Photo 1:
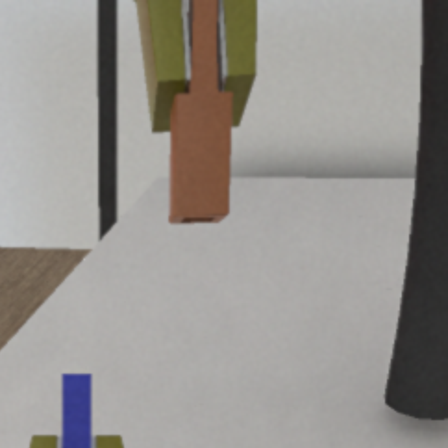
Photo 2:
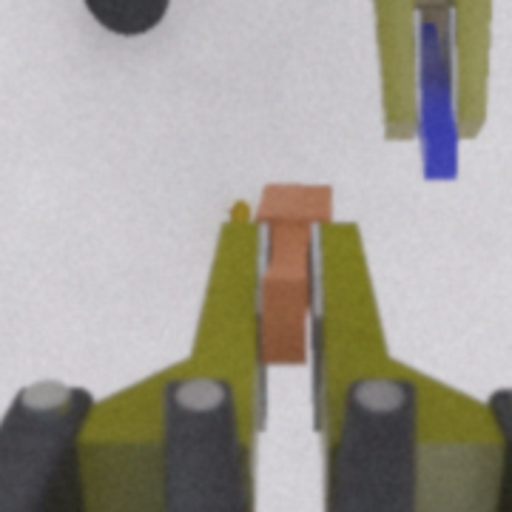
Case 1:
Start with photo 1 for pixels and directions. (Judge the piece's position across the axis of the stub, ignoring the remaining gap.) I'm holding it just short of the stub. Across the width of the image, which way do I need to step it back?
To the left.
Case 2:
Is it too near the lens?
Yes
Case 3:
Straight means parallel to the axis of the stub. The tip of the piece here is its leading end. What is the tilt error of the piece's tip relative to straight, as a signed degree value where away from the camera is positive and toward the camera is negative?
+16°
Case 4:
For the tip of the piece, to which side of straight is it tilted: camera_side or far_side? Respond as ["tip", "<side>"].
["tip", "far_side"]
